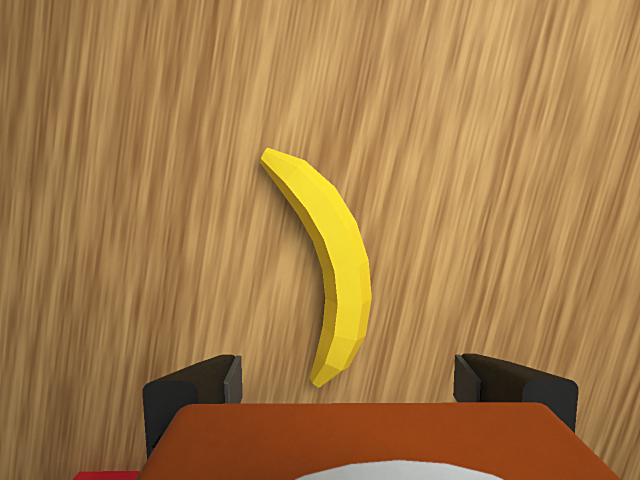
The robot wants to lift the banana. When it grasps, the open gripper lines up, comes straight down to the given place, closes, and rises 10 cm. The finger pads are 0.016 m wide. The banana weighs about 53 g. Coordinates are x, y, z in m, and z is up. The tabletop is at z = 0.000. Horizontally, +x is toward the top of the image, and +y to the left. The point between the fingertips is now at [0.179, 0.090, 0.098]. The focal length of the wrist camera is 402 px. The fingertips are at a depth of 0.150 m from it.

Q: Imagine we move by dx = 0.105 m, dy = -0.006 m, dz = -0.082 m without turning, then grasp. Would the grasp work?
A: No

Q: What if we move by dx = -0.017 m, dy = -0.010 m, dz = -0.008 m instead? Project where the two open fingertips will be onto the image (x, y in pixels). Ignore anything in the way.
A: [272, 407] and [470, 406]

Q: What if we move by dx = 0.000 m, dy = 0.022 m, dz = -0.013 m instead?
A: [194, 360] and [388, 359]
